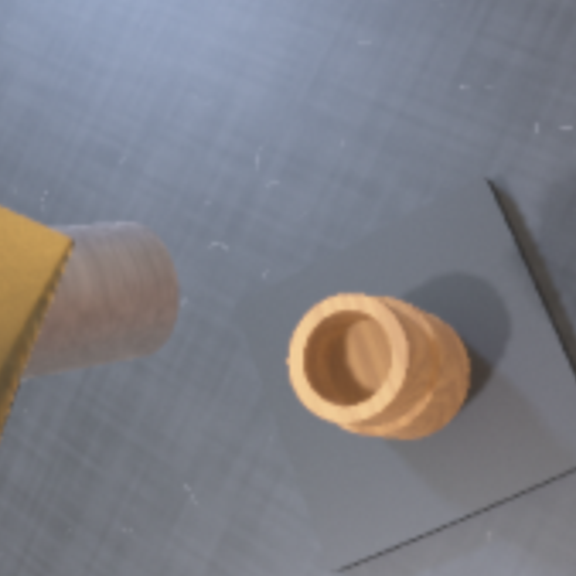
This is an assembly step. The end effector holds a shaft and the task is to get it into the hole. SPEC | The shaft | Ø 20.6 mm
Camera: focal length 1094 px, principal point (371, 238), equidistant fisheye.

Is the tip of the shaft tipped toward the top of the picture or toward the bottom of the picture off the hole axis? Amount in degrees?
18° up

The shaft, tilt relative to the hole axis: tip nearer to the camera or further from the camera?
nearer

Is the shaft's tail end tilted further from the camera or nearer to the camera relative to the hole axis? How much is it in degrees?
11° further

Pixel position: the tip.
(132, 289)

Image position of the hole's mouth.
(346, 357)

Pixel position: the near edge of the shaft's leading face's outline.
(178, 307)

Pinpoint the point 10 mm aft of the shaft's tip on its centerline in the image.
(80, 296)

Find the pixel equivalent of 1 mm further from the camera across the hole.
4.2

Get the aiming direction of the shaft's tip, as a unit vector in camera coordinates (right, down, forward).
[0.59, -0.07, 0.80]

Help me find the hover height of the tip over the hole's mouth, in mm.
83.1

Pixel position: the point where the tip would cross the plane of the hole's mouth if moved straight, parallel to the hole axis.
(349, 354)
